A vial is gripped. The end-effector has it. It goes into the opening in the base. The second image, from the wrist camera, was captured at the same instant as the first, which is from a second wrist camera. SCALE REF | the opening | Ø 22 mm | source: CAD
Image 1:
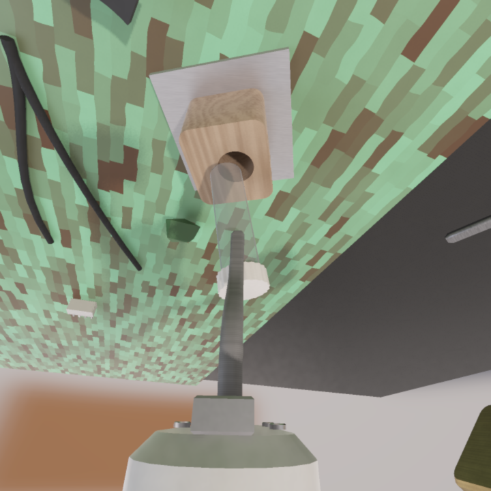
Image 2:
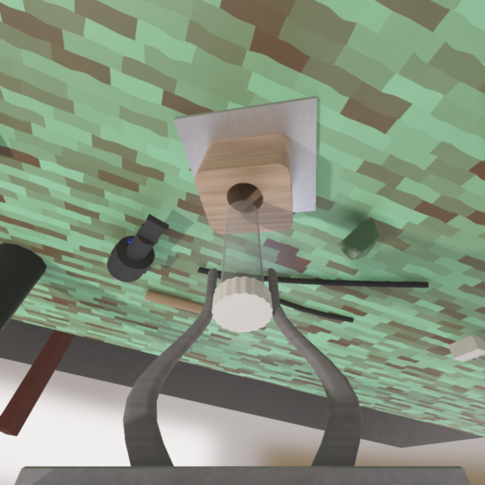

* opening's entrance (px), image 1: (235, 167)
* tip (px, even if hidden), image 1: (225, 173)
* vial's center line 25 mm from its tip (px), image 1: (230, 206)
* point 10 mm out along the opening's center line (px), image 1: (235, 177)
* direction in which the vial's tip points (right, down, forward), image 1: [-0.15, -0.84, 0.52]
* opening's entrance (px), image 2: (244, 198)
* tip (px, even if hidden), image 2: (242, 213)
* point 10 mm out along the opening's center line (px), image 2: (243, 208)
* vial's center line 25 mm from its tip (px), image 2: (242, 237)
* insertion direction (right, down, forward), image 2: [0.11, -0.71, 0.69]
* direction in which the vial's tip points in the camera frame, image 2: [0.00, -0.60, 0.80]
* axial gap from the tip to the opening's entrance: 7.3 mm
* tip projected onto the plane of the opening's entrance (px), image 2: (243, 205)
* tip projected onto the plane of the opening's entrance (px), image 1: (226, 166)
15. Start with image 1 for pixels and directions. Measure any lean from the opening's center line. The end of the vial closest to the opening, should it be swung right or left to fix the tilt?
It should be swung right.
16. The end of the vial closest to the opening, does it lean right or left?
It leans left.
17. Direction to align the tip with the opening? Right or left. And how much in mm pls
5.7 mm right
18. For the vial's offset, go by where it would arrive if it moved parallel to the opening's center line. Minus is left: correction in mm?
5.7 mm
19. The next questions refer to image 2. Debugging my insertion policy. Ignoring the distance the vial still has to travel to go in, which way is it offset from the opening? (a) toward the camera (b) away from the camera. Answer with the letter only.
b
